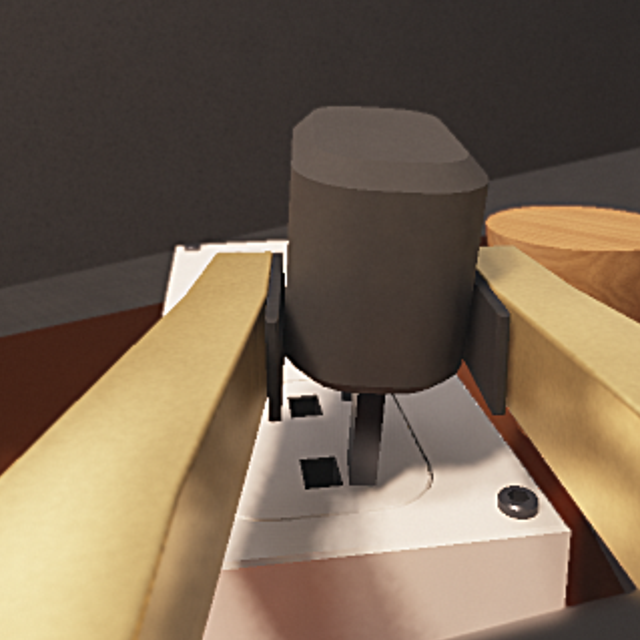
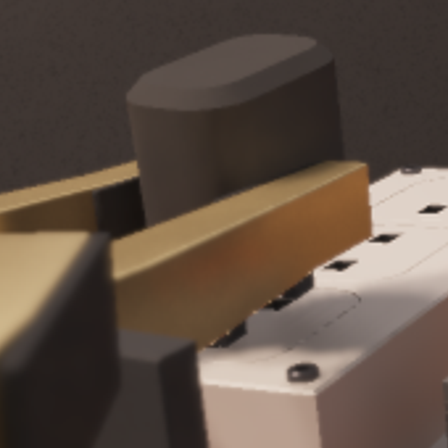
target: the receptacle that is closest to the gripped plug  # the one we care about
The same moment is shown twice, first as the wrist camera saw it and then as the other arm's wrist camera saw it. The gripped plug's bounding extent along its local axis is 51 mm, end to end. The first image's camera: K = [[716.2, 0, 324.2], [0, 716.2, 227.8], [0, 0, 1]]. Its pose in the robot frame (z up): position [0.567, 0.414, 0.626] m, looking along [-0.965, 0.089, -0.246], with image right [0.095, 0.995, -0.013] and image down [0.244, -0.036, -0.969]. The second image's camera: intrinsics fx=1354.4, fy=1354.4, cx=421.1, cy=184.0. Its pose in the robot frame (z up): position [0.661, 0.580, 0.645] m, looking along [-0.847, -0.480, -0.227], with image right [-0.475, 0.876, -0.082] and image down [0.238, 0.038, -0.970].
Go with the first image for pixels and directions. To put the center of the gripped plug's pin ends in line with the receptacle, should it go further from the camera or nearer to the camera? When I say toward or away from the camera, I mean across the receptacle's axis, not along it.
Further
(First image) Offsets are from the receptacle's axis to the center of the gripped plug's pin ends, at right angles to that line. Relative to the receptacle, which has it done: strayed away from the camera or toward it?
toward
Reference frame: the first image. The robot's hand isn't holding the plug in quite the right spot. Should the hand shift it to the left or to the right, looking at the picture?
It should shift it to the left.
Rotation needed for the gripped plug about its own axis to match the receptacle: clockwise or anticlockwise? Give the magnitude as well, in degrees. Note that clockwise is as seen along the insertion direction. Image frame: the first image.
Anticlockwise, 6°
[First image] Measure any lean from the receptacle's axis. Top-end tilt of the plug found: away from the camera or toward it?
The top end is tilted 6° toward the camera.
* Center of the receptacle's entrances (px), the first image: (312, 436)
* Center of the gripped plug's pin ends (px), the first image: (355, 430)
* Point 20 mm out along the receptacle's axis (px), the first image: (309, 328)
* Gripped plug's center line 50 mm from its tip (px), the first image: (382, 139)
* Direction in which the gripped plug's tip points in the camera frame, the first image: [-0.06, 0.94, 0.35]
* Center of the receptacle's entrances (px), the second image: (247, 320)
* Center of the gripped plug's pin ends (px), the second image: (264, 316)
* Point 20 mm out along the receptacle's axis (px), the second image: (236, 223)
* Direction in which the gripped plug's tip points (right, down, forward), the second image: [0.08, 0.93, 0.35]
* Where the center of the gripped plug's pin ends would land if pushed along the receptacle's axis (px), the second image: (266, 330)
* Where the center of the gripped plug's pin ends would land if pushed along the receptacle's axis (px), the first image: (355, 445)
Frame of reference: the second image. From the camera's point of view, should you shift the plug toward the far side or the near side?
The far side
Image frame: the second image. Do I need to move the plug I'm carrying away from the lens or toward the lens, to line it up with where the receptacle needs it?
I need to move it away from the lens.
